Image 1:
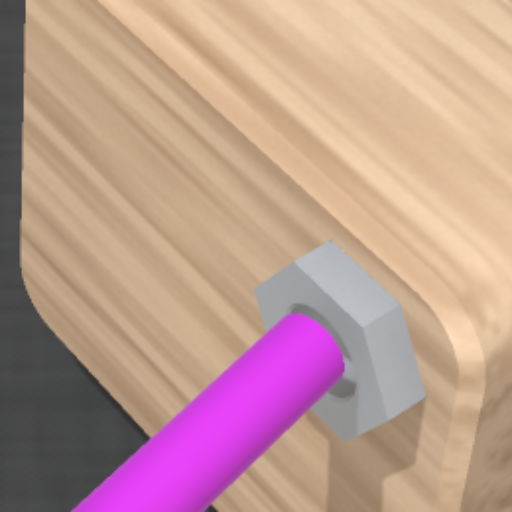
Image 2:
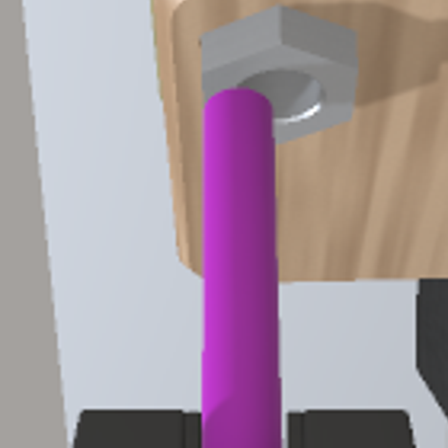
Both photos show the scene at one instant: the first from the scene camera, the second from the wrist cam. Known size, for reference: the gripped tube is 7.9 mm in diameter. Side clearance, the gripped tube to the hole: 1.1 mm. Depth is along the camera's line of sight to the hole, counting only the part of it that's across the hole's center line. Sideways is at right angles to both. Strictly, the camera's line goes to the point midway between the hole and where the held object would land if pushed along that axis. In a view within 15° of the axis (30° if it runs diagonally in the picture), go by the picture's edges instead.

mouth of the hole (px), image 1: (319, 352)
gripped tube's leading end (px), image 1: (311, 348)
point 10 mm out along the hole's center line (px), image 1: (241, 399)
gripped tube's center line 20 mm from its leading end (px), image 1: (179, 472)
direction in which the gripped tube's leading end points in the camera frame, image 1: [0.67, -0.42, 0.61]
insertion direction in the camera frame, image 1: [0.81, -0.34, 0.48]
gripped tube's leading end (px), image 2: (238, 113)
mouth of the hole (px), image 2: (278, 97)
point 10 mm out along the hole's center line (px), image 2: (281, 174)
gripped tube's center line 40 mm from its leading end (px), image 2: (241, 413)
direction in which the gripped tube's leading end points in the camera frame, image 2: [-0.01, -0.88, 0.48]
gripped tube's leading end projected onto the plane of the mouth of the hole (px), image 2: (237, 89)
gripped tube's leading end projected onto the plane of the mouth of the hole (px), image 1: (336, 333)

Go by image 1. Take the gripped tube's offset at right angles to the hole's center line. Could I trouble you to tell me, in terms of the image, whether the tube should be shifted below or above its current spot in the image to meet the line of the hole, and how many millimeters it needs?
Below, 0.7 mm

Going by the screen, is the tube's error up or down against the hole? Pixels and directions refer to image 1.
The error is up on the screen.

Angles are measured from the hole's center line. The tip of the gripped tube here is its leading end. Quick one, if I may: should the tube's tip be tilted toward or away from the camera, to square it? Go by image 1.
Toward

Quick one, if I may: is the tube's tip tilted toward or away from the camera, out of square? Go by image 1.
Away

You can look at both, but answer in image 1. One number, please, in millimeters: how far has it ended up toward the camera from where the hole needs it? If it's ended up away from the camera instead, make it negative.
+5.0 mm

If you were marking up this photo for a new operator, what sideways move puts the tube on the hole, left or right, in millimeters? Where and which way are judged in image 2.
Right, 4.6 mm

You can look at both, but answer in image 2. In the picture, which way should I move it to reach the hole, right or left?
right
